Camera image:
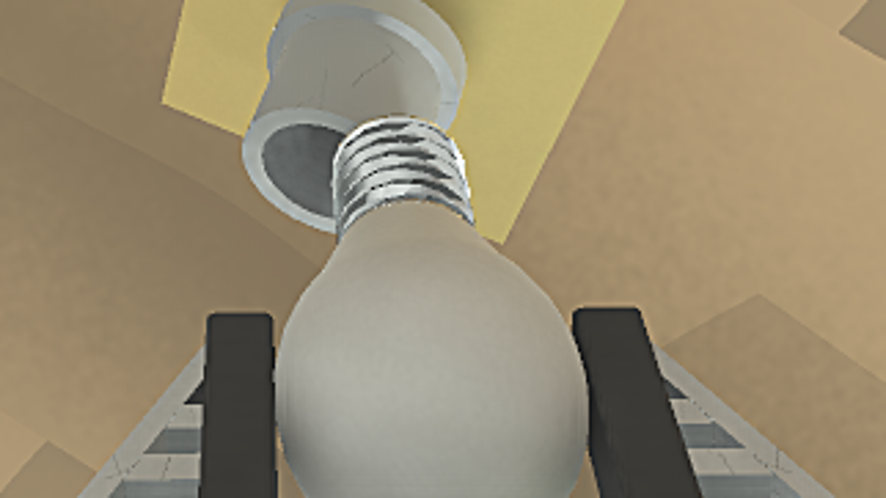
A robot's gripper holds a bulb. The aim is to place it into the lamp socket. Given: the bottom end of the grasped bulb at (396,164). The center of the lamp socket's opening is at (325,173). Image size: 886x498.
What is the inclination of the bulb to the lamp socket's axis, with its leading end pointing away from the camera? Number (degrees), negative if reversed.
+15

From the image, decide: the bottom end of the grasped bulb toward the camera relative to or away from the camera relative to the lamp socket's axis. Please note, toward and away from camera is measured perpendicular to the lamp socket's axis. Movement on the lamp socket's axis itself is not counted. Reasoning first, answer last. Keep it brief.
Leading end at (396,164), lamp socket at (325,173)
Gap along the axis ≈ 3.6 mm
Pushed straight in, it lands at (404,139)
Its miss has a component of 60.8 px toward the camera
Scale that way ≈ 5.91 px/mm
Offset = 60.8 / 5.91 = 10.3 mm
So: Toward

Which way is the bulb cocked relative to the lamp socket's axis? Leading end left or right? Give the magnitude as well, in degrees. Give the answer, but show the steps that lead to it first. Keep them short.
Leading end at (396,164)
30 mm back along its center line: (428,392)
If it were straight, that would be at (315,417)
The difference has a component of 96.7 px right
At about 11.81 px/mm, that's 96.7 / 11.81 = 8.2 mm
Its rear end leans asin(8.2 / 30) = 16° that way, so its leading end points left
So: Left, 16°

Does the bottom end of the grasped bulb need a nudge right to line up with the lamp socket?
No
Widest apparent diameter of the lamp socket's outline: 136 px
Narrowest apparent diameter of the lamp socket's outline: 85 px
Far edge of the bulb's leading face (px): (383,214)
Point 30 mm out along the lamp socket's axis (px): (238,408)
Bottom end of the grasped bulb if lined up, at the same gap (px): (316,197)
